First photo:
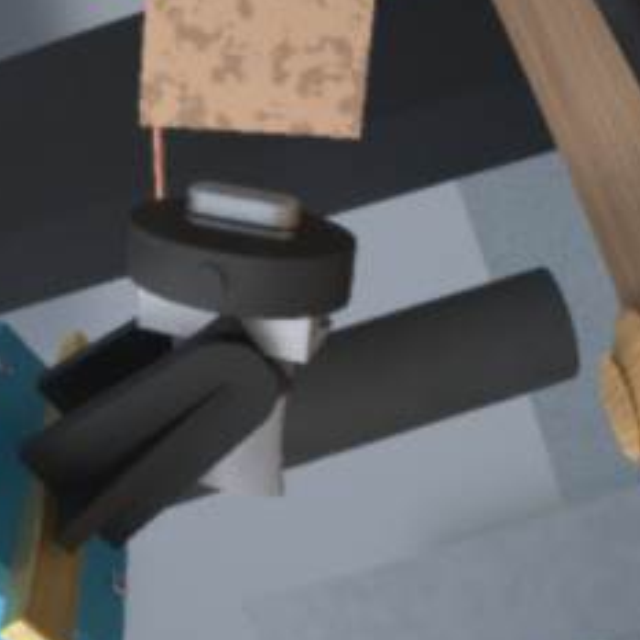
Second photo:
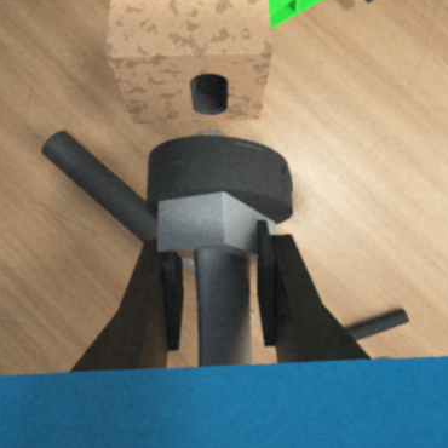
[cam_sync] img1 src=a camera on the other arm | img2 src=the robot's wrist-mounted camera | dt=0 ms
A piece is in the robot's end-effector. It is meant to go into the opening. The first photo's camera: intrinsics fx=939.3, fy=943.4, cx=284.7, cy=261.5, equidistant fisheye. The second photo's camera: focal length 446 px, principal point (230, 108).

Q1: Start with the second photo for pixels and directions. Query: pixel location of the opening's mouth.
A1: (209, 95)

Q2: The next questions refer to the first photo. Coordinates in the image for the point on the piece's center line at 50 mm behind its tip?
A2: (226, 435)

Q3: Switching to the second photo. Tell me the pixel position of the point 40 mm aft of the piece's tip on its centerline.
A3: (226, 324)

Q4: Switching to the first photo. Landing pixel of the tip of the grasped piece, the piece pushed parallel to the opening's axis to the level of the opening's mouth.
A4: (249, 116)

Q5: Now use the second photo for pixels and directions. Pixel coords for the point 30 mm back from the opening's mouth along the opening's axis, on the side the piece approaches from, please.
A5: (211, 210)

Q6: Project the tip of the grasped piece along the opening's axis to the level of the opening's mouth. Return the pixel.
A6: (219, 93)

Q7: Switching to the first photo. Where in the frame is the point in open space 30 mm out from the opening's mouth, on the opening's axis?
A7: (242, 271)

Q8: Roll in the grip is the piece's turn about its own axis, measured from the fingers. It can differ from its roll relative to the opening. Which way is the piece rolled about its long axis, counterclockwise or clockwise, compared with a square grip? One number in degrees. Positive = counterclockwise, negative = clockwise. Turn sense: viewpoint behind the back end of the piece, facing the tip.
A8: +24

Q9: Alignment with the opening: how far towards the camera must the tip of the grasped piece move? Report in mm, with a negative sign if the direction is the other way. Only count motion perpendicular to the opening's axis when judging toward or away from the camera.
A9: -2.7

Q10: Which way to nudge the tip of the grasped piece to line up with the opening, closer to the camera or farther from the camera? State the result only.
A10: Farther

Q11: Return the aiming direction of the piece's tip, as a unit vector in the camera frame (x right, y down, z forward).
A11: [0.09, -0.93, -0.35]

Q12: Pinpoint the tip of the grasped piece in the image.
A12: (243, 193)

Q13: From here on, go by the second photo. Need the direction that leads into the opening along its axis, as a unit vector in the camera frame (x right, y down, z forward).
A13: [-0.04, -0.90, 0.44]

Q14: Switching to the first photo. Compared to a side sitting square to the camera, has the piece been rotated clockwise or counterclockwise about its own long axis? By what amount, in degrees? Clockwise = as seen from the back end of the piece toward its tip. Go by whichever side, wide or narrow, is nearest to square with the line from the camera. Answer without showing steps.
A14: Counterclockwise, 19°

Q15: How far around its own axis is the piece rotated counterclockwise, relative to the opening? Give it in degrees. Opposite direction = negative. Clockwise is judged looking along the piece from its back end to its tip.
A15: +24

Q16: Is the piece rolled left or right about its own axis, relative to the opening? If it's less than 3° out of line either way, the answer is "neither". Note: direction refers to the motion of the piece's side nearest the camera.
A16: Left

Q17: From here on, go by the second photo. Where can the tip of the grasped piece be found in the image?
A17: (221, 144)

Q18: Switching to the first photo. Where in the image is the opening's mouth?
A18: (254, 113)

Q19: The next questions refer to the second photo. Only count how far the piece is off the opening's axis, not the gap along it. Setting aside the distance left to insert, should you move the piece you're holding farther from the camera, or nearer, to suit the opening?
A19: Farther
